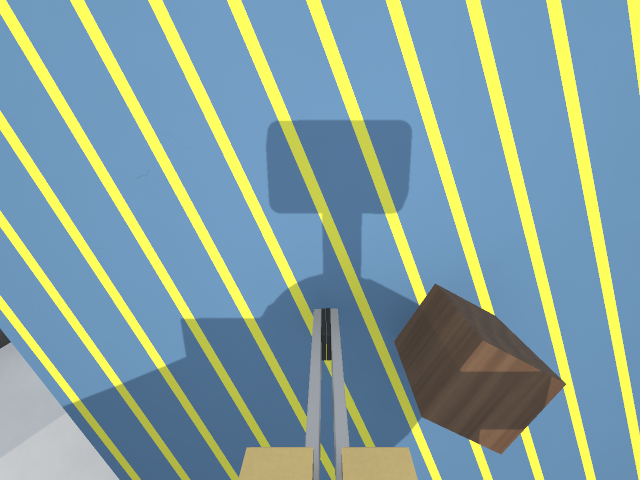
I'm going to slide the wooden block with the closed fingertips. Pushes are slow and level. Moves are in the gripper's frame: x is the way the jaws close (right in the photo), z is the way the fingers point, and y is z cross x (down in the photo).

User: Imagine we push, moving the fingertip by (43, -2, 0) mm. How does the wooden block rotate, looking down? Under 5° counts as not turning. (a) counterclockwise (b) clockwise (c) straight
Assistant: b

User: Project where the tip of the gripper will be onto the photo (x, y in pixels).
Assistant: (432, 314)

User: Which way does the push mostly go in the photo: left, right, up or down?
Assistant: right

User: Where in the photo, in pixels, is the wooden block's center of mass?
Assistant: (464, 358)

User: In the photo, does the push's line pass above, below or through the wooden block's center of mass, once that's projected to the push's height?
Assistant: Above it

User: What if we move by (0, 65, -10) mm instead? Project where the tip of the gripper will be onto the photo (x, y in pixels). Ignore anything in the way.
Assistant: (327, 464)
